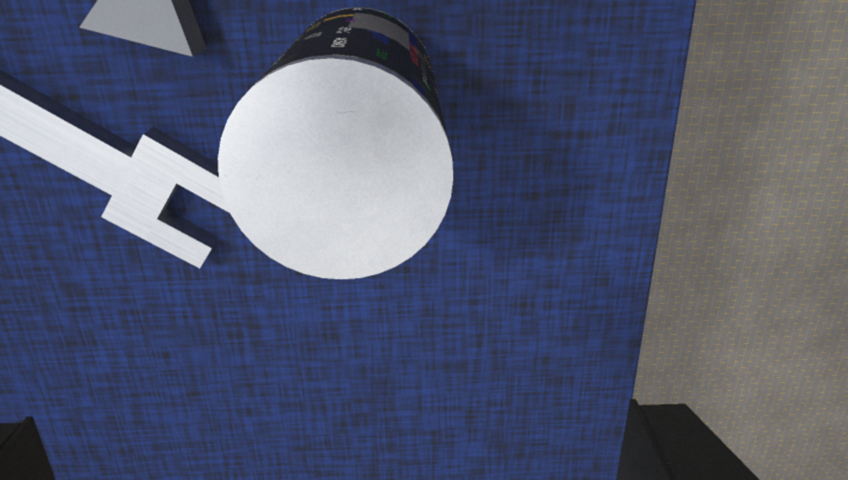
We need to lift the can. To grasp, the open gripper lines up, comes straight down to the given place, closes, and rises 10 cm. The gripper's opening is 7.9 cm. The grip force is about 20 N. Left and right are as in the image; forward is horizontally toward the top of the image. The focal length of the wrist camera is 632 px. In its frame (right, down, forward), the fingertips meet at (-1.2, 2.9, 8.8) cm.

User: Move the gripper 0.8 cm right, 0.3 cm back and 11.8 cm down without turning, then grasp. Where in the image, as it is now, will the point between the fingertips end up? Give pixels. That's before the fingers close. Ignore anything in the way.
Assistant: (398, 175)

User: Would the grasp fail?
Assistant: Yes

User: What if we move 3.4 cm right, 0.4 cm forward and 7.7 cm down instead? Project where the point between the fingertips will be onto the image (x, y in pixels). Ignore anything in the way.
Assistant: (502, 206)
